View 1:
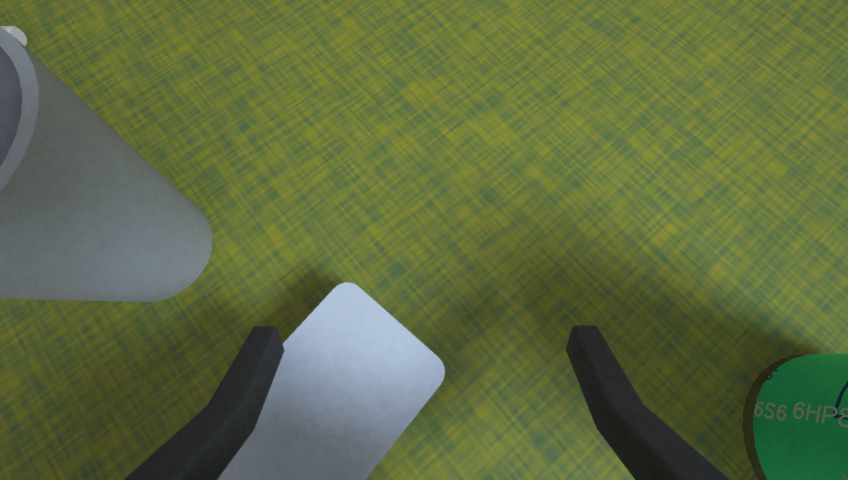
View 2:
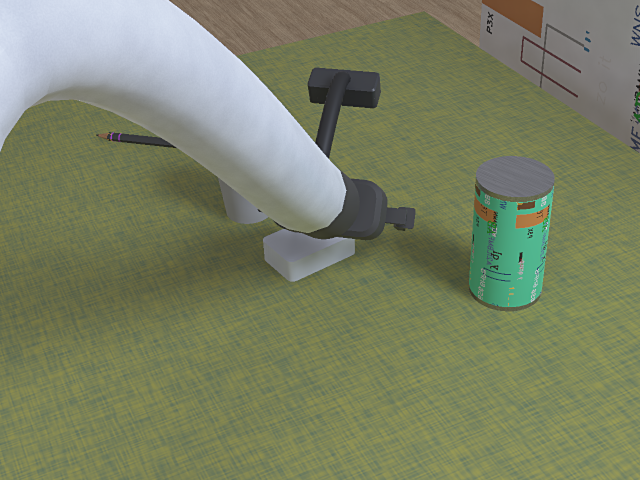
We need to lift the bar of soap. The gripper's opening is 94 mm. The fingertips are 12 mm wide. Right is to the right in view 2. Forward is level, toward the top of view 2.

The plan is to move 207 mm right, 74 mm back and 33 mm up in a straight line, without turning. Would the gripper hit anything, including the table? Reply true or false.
true
